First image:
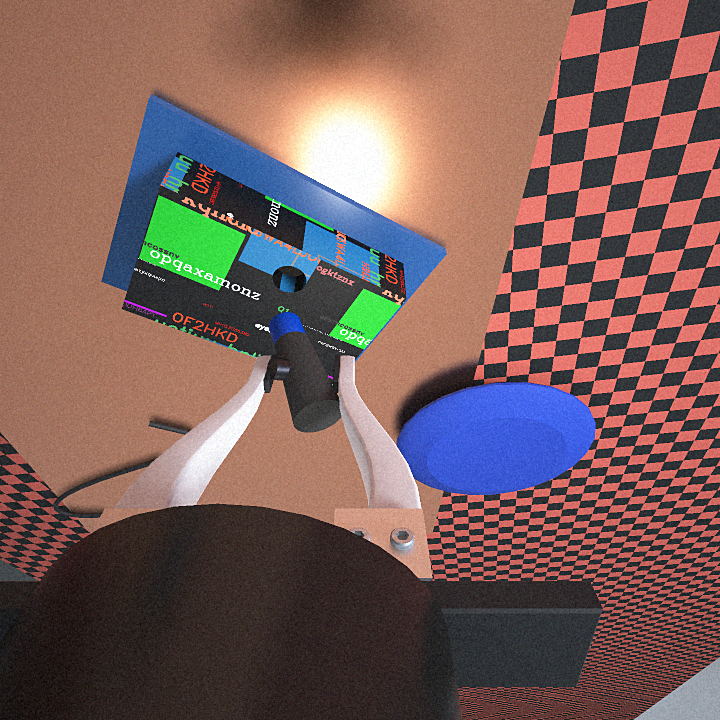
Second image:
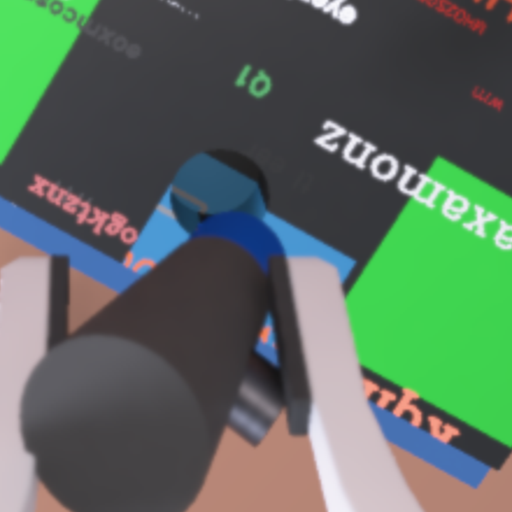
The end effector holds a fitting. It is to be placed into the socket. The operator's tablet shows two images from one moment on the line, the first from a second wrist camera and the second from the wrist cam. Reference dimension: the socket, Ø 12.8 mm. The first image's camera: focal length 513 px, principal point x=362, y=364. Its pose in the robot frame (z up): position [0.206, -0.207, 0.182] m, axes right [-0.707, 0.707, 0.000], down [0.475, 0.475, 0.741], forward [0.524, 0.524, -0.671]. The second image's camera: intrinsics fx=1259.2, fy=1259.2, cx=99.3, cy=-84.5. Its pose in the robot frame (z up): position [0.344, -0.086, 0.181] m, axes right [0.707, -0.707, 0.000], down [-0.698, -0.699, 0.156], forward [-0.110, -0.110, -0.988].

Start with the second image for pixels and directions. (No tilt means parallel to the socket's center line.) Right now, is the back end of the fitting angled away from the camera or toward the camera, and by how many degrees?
Toward the camera, 9 degrees
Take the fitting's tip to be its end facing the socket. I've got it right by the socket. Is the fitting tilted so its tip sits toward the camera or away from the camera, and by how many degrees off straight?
Tip away from the camera, 9°
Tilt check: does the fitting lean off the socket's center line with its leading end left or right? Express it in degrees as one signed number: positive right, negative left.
19
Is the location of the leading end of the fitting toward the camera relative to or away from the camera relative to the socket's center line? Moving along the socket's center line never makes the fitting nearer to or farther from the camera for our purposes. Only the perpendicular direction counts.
Toward
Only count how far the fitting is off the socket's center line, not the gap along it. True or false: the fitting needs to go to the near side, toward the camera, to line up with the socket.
False
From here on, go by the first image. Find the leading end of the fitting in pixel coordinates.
x=284, y=323
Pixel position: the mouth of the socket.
x=289, y=279
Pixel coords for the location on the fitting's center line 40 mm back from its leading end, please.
x=317, y=413
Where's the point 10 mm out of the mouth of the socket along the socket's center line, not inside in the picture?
x=286, y=296
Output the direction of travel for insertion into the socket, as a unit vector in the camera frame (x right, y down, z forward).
[0.00, -0.74, 0.67]
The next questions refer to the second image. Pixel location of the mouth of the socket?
x=219, y=196
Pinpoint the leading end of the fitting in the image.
x=238, y=259
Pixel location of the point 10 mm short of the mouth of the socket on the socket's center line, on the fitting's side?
x=227, y=228
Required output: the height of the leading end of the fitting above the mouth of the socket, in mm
22.5 mm
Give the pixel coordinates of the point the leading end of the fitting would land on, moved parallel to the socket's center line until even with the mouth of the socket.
x=219, y=184
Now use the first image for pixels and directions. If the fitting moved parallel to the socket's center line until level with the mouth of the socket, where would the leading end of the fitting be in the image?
x=290, y=282
